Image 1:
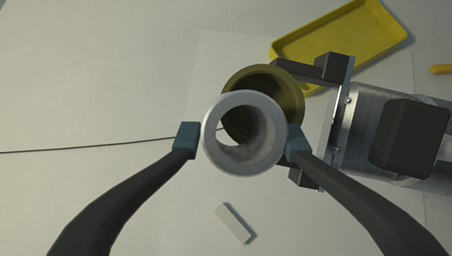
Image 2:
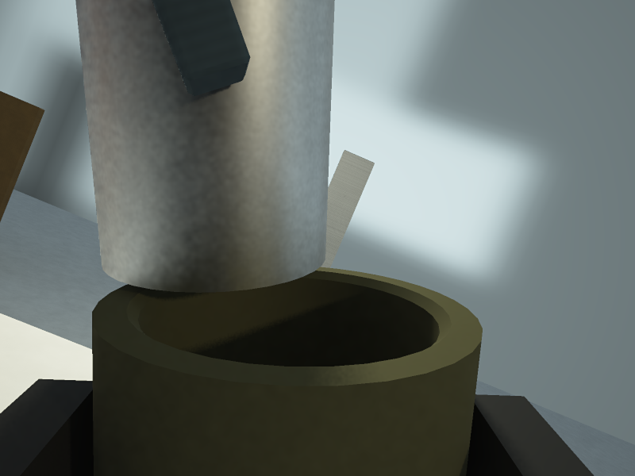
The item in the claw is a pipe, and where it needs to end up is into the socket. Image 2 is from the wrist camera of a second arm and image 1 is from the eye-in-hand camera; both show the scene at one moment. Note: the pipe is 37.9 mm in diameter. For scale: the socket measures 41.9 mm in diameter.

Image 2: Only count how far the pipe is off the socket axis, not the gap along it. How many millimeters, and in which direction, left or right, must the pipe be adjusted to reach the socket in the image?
11.9 mm, right

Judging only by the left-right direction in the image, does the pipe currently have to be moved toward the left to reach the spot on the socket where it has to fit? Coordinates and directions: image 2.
No

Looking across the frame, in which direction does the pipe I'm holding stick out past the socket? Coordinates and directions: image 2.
To the left.

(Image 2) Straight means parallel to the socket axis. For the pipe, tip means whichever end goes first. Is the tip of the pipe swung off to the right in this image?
Yes.

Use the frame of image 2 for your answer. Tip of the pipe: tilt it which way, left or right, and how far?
3° to the left

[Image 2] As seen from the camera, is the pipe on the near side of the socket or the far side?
far

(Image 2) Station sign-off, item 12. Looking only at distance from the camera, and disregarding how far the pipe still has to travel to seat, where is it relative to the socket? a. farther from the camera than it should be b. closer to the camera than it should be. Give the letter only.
a

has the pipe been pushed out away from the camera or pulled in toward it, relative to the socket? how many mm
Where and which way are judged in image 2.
pushed out away from the camera, 16.4 mm

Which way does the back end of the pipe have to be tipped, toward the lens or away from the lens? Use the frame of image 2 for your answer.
Away from the lens

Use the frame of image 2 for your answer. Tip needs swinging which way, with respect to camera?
Toward the camera.
